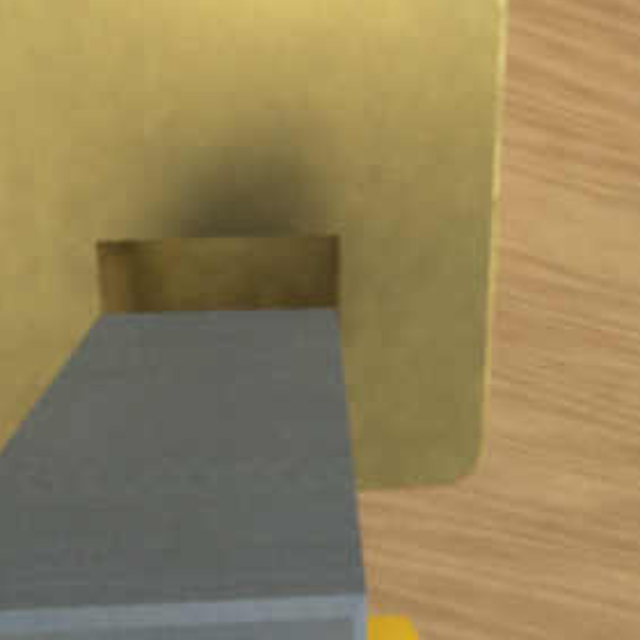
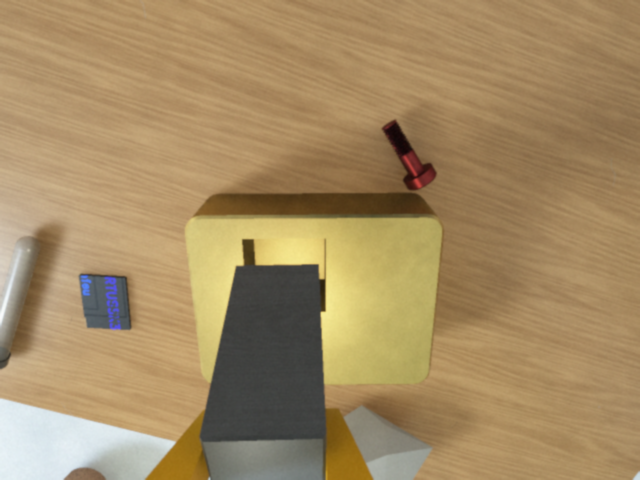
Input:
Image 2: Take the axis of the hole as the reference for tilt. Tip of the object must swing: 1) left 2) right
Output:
2
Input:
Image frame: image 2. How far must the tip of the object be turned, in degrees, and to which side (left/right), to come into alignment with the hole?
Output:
3 degrees, right
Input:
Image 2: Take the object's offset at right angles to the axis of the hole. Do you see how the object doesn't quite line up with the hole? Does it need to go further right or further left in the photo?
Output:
It needs to go further right.
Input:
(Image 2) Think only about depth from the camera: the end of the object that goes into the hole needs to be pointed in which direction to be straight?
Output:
Away from the camera
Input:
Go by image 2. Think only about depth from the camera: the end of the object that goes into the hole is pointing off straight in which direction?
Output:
Toward the camera
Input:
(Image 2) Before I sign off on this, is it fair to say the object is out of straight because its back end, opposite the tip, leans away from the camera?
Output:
Yes
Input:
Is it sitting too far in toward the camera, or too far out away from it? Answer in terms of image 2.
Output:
Too far in toward the camera
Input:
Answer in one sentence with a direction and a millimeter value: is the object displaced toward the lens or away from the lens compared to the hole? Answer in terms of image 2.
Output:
It is displaced 1 mm toward the lens.
